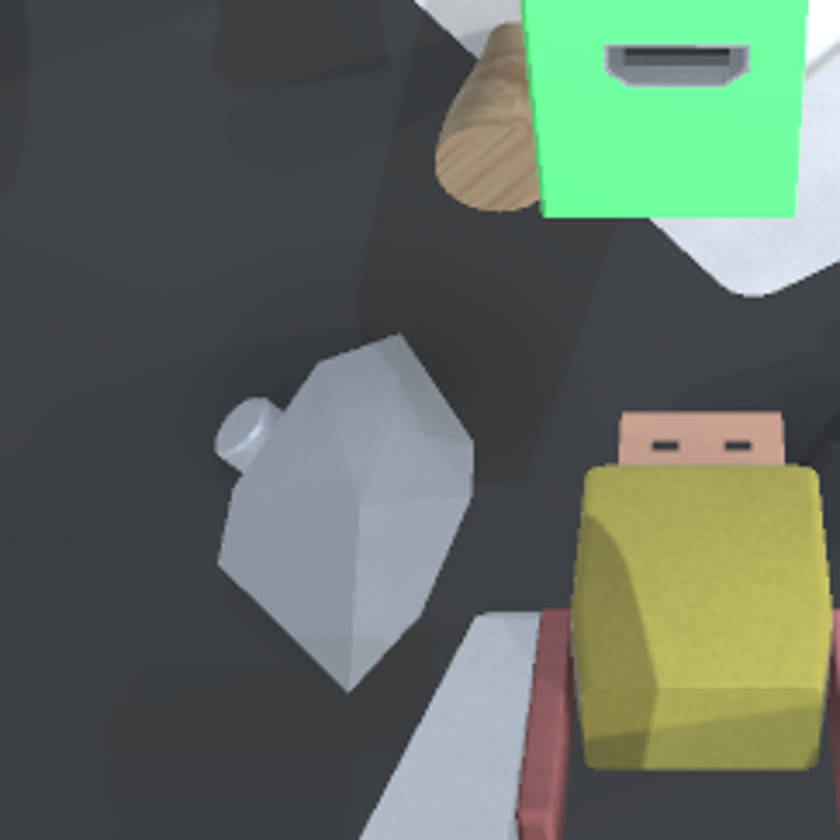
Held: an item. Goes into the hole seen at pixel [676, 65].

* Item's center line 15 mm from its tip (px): (701, 564)
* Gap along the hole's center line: 39 mm

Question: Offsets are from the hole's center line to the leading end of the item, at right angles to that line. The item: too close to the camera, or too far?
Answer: Too far
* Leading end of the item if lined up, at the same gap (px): (669, 354)

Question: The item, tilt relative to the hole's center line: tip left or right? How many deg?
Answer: 0 deg

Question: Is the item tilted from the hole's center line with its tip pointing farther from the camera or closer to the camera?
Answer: Farther
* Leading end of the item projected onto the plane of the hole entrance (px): (701, 139)
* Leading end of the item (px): (701, 430)

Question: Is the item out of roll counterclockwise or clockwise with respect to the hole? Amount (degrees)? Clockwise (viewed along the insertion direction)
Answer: 0 deg
